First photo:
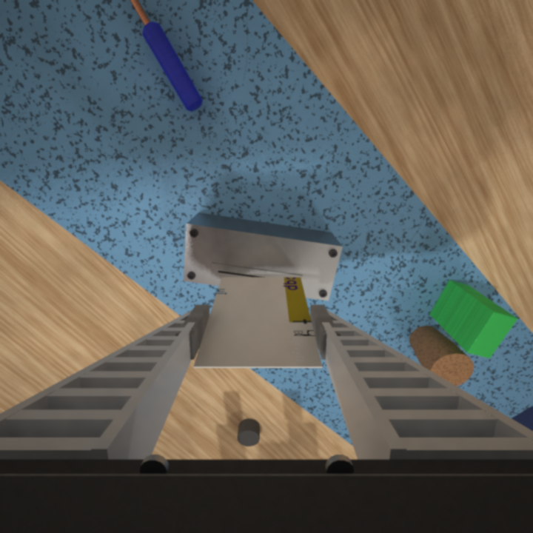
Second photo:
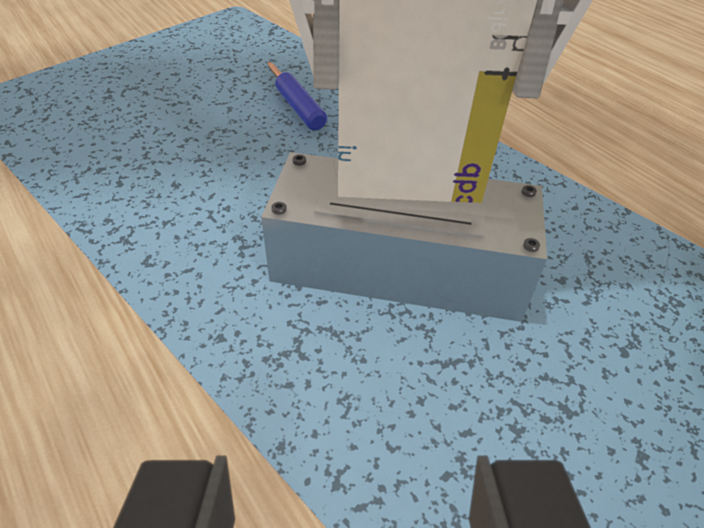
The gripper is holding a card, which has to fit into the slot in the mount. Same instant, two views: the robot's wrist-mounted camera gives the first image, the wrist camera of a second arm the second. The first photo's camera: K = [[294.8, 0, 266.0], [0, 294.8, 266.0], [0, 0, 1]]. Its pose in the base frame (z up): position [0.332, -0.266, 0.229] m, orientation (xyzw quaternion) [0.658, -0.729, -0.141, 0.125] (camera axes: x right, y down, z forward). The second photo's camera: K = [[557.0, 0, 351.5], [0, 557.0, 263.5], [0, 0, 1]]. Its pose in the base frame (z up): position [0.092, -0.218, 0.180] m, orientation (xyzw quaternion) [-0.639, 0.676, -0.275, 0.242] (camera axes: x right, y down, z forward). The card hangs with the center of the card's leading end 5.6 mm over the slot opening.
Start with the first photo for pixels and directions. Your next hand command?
Swing the card's back end 2 degrees toward the viewer, pivoting on its tip. Turn it 9 degrees clockwise, as seen from its back end. Move the card 3.2 mm to the left and 2.1 mm away from the viewer. Then guide it straight in.
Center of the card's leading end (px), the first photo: (261, 277)
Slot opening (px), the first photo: (256, 276)
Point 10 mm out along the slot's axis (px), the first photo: (256, 282)
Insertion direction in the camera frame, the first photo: [0.00, -0.37, 0.93]
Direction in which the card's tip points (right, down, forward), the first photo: [0.00, -0.40, 0.92]
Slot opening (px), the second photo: (399, 213)
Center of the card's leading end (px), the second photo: (409, 199)
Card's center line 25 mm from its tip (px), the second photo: (417, 145)
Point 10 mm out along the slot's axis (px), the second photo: (402, 193)
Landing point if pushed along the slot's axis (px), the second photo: (408, 210)
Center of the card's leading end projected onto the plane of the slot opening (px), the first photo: (261, 274)
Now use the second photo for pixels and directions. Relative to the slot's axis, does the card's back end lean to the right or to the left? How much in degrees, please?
0 degrees
